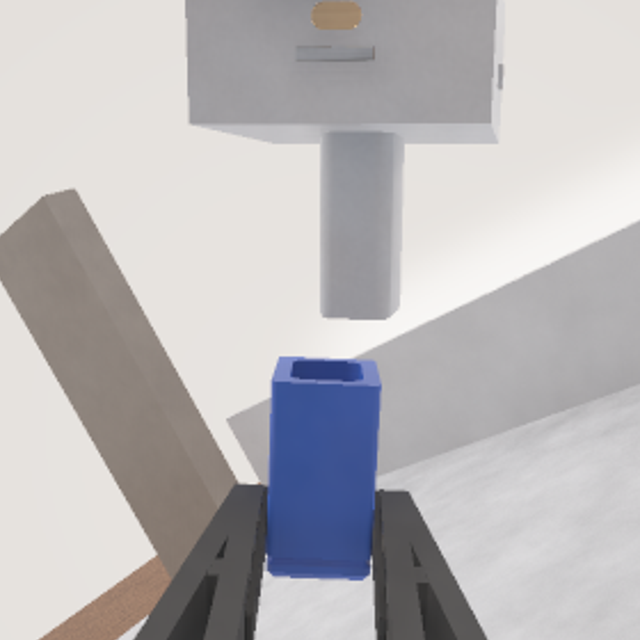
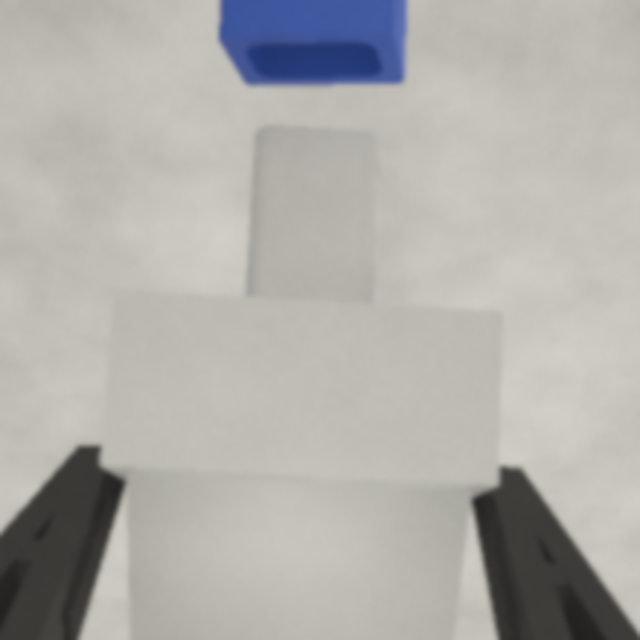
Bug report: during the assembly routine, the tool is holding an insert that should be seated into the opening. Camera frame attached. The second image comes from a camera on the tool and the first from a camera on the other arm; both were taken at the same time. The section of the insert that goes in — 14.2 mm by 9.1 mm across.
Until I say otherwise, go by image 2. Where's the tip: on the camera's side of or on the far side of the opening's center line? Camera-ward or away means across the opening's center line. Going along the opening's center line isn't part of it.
Far side

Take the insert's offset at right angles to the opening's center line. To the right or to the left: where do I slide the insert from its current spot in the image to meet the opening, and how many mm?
To the left, 0.8 mm

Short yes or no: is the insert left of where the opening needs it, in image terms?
No

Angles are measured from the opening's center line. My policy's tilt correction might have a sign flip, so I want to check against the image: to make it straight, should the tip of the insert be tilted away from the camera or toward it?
The tip should be tilted toward the camera.

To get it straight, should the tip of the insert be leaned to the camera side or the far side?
Lean it 2° to the camera side.

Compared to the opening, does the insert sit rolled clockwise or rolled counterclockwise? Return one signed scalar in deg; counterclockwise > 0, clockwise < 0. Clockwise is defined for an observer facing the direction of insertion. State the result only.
-11

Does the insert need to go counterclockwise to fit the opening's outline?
Yes
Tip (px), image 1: (361, 313)
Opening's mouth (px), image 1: (326, 370)
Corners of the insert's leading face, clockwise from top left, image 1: (318, 318), (338, 306), (400, 308), (386, 320)
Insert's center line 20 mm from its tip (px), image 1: (363, 155)
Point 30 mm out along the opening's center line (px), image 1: (337, 136)
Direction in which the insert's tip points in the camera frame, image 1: [-0.01, 0.97, 0.25]
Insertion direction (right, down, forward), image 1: [-0.05, 0.97, 0.25]
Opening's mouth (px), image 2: (314, 61)
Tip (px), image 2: (317, 142)
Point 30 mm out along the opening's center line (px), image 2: (302, 327)
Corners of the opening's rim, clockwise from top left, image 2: (240, 44), (374, 41), (385, 76), (260, 79)
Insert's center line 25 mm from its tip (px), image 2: (306, 357)
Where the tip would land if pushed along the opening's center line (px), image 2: (320, 76)
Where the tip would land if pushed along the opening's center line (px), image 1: (358, 371)
